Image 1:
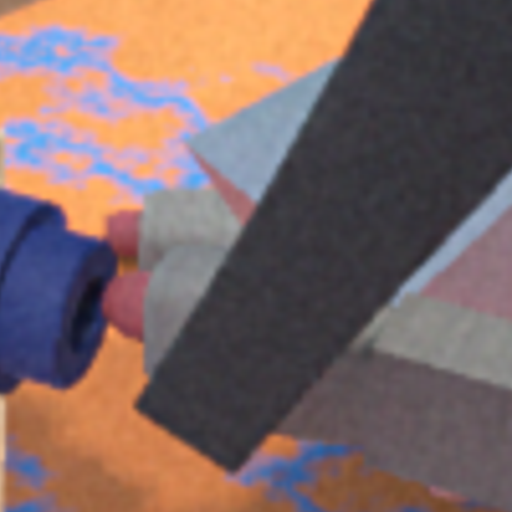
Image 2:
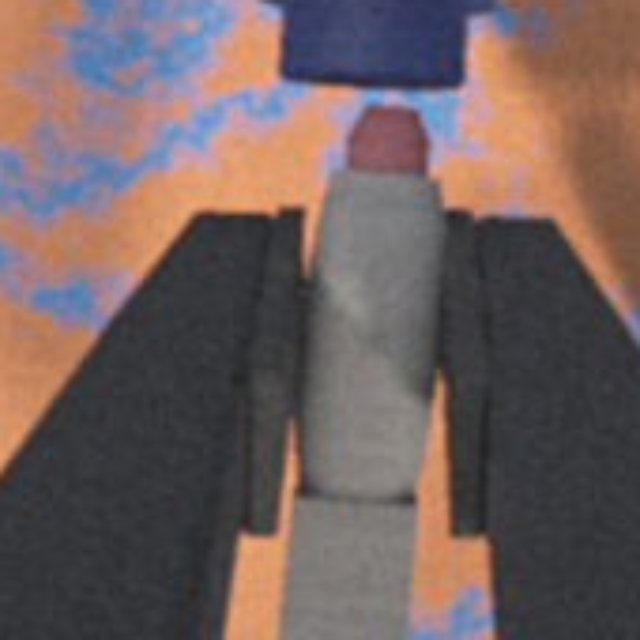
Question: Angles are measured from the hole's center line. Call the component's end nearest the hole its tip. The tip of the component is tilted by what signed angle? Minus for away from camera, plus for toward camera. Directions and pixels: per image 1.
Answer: -3°
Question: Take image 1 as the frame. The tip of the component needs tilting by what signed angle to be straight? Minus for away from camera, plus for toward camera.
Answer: +3°
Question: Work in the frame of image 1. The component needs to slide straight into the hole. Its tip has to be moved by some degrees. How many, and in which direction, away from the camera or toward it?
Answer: 3 degrees, toward the camera.
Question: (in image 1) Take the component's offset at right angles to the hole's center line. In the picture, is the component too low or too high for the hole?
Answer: It's too high in the picture.
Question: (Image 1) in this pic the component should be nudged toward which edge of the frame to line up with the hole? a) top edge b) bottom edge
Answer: b
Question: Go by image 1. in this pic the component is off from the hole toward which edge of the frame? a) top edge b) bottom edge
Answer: a
